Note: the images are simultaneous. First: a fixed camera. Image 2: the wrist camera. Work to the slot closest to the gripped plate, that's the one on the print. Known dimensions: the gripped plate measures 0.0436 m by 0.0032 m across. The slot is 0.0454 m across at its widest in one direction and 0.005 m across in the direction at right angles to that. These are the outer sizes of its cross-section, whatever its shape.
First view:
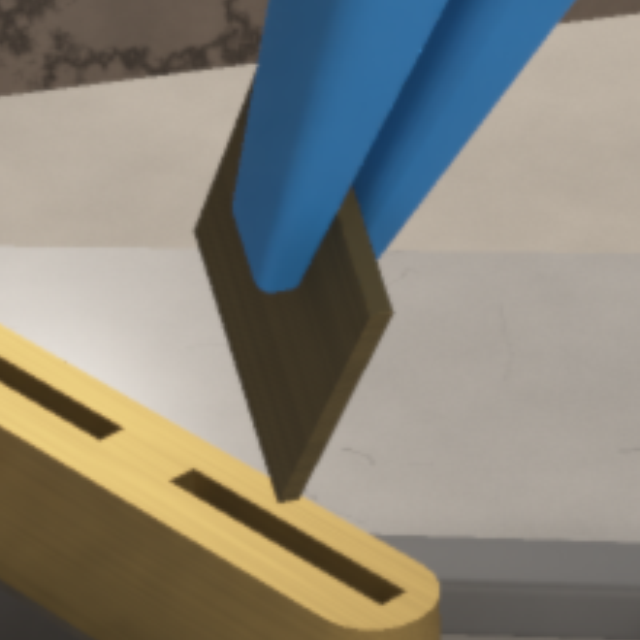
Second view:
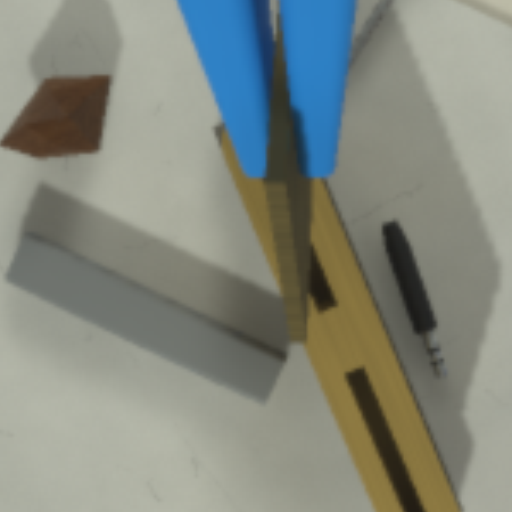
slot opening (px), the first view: (285, 535)
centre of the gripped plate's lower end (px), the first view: (245, 364)
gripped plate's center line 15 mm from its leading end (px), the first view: (267, 314)
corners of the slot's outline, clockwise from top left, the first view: (168, 481), (193, 467), (406, 591), (381, 605)
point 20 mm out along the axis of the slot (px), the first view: (280, 417)
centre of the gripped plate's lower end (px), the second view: (302, 248)
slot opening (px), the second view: (290, 219)
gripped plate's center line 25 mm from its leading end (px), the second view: (294, 179)
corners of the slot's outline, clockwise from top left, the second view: (243, 134), (263, 125), (338, 305), (318, 313)
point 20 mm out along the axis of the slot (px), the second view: (288, 221)
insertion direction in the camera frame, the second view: [-0.06, -0.10, 0.99]
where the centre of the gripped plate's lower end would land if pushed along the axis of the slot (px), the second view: (303, 243)
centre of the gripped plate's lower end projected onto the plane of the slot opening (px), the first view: (252, 519)
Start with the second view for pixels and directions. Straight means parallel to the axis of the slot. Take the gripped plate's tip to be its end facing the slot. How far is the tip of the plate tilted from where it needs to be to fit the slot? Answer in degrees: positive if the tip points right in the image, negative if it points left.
+3°
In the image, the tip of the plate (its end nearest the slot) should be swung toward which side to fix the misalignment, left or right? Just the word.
left
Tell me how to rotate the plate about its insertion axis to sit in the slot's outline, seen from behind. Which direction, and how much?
Counterclockwise, 24 degrees
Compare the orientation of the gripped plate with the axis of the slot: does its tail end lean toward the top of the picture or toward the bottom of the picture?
up
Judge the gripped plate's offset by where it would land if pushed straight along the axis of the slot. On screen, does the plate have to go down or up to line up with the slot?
Up
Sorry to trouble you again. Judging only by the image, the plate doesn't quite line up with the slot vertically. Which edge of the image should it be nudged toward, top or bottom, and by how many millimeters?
Top, 5.6 mm
